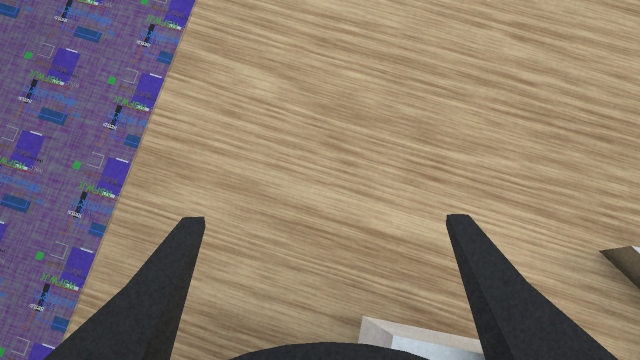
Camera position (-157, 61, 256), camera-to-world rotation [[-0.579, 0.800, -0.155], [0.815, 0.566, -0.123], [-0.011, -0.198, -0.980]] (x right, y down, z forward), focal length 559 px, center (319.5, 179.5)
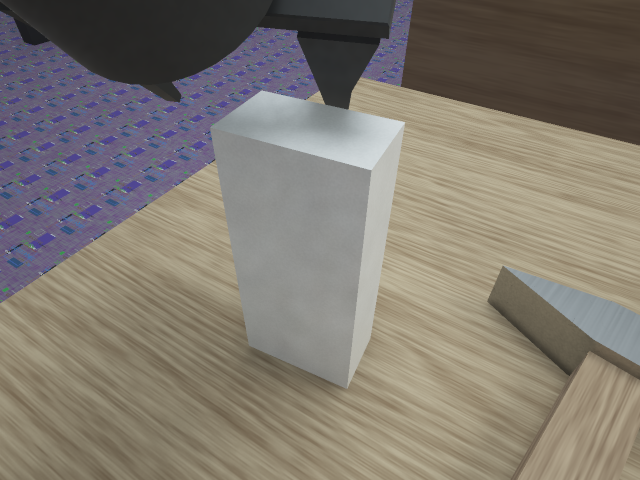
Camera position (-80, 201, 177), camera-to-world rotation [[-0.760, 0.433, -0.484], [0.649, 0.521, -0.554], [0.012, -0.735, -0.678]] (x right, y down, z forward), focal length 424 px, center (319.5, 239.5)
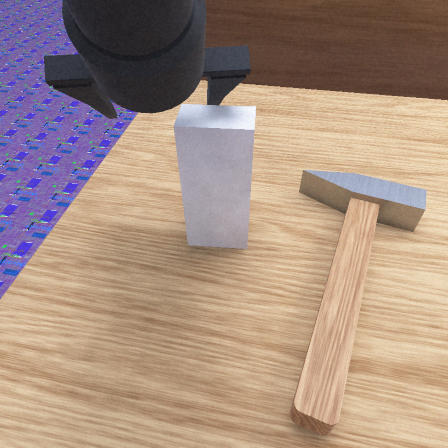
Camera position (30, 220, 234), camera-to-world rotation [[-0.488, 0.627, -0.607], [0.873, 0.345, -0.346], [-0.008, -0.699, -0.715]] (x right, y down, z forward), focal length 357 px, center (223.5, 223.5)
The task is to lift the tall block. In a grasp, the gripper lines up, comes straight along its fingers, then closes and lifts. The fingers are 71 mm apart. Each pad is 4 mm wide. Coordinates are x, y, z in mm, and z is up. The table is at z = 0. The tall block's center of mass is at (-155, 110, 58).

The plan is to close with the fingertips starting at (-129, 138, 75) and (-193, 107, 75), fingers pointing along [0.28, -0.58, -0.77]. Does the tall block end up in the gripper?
Yes.
